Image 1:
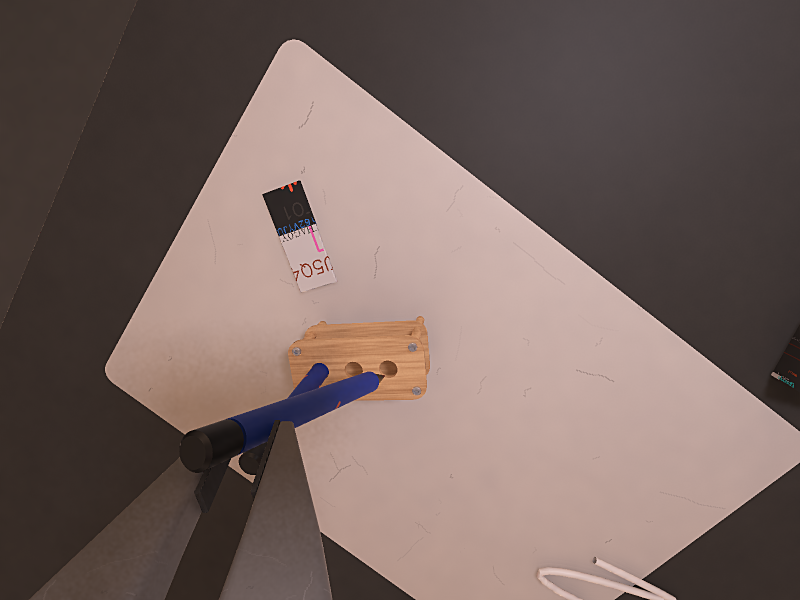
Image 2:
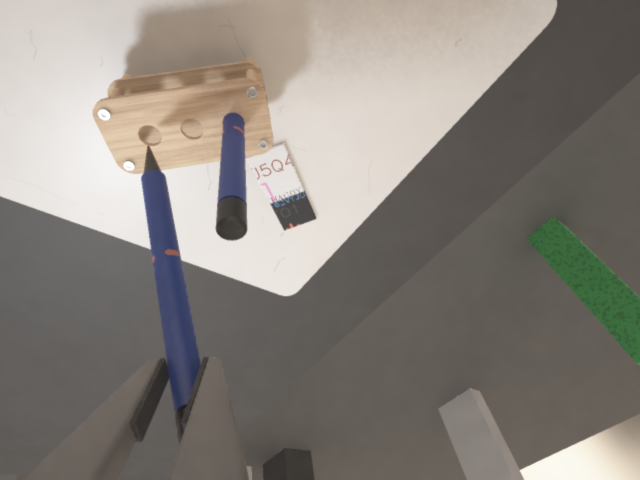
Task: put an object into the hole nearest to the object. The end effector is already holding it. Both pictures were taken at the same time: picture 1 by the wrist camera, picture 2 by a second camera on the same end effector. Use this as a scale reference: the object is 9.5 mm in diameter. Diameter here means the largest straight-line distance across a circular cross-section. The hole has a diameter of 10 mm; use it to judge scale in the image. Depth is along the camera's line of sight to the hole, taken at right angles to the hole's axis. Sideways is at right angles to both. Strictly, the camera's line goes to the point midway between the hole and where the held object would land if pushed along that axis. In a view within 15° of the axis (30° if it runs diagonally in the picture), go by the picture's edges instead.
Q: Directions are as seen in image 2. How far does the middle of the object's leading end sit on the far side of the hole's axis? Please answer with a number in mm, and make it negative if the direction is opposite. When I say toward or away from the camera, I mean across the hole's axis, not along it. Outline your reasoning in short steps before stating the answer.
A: Image 2: leading end at [148, 146], hole at [150, 135]
Image 1: leading end at [383, 376], hole at [388, 369]
Let g be the gap along the axis, d the offset away from image 2's camera, and s the offset to the right in image 2
s ≈ 0.9 mm
In image 2 it looks 4.5 mm out along the axis: 0.47 g + 0.88 d = 4.5
In image 1 it looks 3.9 mm out along the axis: 0.45 g - 0.87 d - 0.2 s = 3.9
Solving: g = 9.3 mm, d = 0.1 mm
So: 0.1

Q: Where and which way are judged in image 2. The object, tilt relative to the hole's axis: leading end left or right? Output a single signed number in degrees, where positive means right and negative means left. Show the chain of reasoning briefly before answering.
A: Leading end at [148, 146]
50 mm back along its center line: [163, 239]
If it were straight, that would be at [121, 215]
The difference has a component of 48.8 px right
At about 3.11 px/mm, that's 48.8 / 3.11 = 15.7 mm
Its back end leans asin(15.7 / 50) = 18° that way, so its leading end points left
So: -18

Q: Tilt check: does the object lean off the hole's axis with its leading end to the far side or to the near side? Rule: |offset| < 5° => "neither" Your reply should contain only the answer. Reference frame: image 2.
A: near side
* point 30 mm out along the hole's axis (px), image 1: [377, 397]
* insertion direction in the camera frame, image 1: [0.13, -0.25, 0.96]
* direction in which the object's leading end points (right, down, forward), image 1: [0.31, 0.05, 0.95]
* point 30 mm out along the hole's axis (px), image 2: [136, 169]
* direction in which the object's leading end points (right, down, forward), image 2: [-0.33, -0.81, 0.48]
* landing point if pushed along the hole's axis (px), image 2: [152, 136]
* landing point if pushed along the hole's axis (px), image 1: [387, 368]

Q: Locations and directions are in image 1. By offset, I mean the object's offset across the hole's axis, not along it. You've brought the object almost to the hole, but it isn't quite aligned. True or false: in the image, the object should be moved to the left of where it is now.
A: False

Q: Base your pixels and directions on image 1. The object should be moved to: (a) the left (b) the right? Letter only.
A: b
